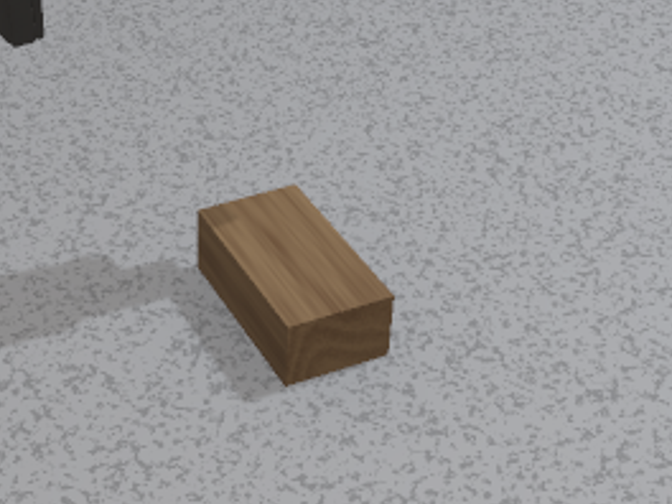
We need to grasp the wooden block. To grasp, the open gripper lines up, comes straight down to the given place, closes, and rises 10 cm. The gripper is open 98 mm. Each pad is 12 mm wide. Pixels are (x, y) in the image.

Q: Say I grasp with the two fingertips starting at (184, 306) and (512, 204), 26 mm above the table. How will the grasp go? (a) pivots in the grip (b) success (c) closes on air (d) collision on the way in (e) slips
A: c
